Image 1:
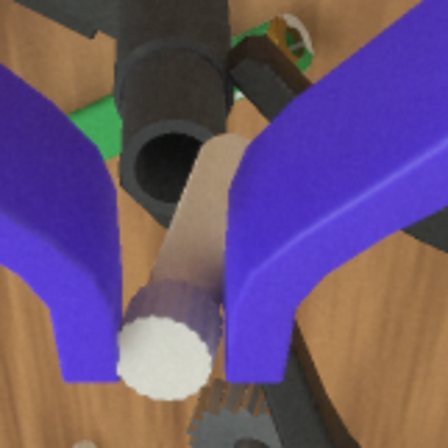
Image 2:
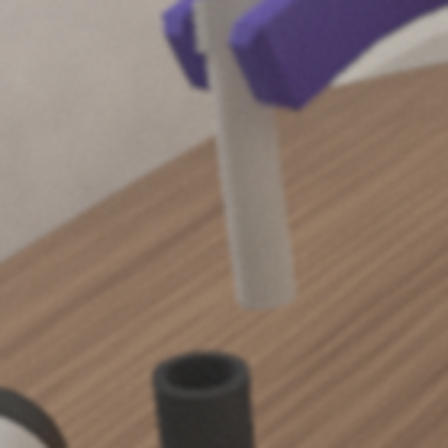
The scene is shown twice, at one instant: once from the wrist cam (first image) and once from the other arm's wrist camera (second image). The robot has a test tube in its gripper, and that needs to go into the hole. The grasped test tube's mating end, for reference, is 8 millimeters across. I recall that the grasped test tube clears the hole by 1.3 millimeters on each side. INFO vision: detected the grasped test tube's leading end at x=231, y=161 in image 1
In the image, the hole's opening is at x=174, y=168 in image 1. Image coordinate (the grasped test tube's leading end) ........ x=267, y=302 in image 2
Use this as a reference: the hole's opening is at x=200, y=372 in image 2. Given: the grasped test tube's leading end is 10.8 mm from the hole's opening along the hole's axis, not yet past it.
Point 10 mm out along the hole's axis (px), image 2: x=195, y=309
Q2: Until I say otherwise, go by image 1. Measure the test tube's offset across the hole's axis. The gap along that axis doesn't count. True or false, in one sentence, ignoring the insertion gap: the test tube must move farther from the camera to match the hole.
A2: True, it must move farther from the camera.
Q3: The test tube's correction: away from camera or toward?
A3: Away from the camera.
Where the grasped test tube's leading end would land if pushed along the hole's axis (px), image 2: x=271, y=371
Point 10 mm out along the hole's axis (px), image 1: x=174, y=210
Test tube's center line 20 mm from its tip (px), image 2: x=249, y=159
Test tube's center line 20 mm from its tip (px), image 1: x=201, y=245
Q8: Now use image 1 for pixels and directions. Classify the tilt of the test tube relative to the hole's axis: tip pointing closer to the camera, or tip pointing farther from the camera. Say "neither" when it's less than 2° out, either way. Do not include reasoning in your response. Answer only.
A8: Farther
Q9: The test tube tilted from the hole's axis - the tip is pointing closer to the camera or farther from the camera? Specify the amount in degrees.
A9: 4° farther
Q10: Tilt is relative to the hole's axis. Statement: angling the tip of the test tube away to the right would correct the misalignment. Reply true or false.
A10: false
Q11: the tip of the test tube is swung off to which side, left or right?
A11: right
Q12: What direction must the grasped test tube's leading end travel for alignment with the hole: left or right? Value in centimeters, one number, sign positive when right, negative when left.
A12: -0.72
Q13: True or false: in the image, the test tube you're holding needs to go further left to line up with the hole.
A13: True
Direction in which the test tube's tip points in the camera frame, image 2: [0.10, 0.98, 0.19]
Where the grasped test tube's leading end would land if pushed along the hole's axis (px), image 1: x=228, y=117
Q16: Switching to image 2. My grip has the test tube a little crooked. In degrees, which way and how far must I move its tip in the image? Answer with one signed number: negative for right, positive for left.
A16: 4°
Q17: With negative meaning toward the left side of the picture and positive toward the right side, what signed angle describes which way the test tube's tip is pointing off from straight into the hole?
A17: +4°
